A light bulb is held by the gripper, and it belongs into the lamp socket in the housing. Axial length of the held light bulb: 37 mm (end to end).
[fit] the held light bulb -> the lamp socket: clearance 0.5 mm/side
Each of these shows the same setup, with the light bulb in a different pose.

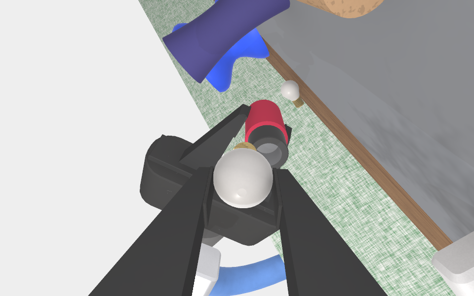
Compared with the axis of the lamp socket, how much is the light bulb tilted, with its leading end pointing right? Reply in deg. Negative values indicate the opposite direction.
0
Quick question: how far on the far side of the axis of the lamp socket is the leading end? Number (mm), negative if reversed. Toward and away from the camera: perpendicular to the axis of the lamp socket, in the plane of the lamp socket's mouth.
-3.6
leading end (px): [244, 153]

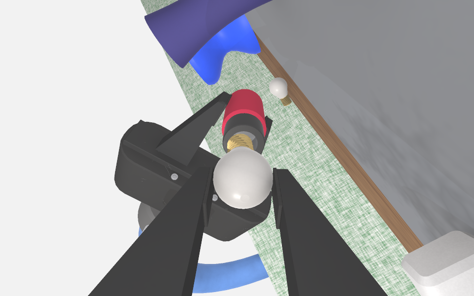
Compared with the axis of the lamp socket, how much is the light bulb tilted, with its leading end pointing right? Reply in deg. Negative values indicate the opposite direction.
-4
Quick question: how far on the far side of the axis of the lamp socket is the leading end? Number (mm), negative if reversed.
+0.1
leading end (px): [239, 144]
